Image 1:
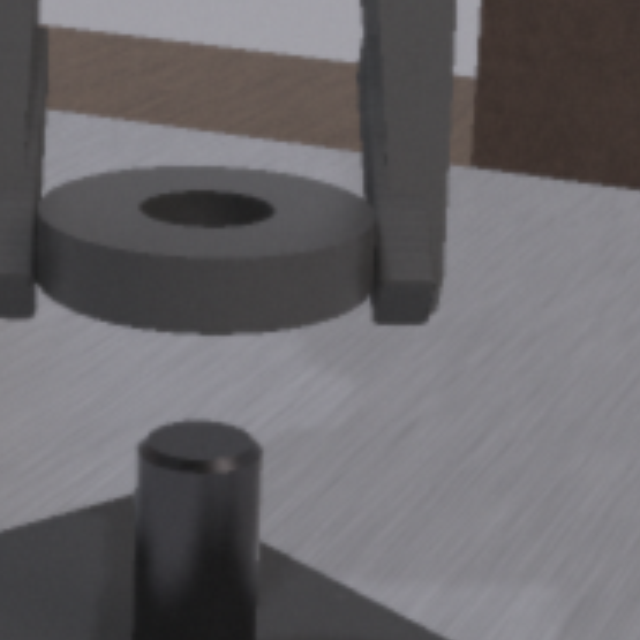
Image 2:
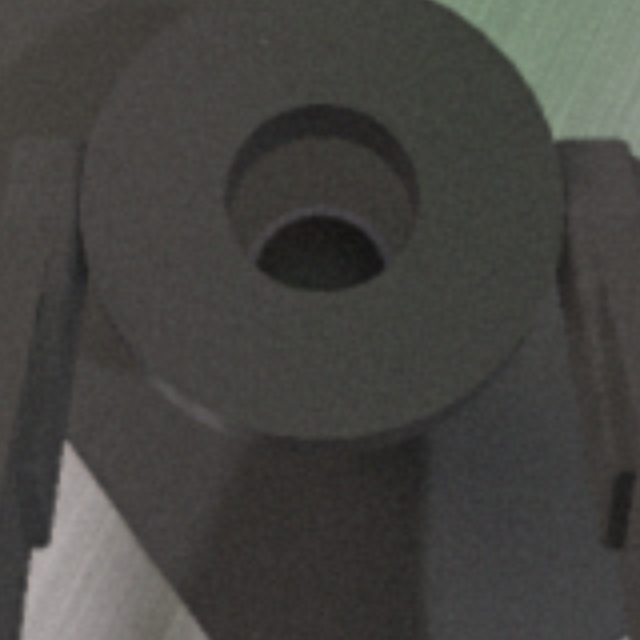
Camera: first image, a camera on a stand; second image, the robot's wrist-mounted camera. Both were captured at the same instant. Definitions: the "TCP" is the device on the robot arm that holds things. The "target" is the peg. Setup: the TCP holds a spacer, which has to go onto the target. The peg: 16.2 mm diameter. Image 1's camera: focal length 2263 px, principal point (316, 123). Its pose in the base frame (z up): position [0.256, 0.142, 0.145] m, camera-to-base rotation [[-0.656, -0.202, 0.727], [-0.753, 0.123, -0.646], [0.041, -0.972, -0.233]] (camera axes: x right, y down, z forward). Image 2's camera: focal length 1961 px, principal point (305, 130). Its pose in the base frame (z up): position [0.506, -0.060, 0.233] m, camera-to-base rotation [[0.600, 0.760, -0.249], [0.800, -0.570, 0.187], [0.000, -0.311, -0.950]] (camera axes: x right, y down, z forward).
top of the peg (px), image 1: (200, 439)
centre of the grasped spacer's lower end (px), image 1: (205, 281)
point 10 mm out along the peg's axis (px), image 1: (202, 366)
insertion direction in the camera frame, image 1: [-0.04, 0.97, 0.23]
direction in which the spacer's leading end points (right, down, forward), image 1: [-0.04, 0.97, 0.23]
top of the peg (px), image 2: (320, 278)
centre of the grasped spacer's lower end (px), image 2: (321, 225)
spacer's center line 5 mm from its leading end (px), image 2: (321, 210)
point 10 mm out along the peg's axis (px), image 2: (320, 254)
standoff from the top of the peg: 21.3 mm
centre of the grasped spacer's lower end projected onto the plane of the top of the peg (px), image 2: (319, 280)
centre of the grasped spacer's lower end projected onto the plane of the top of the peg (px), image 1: (200, 439)
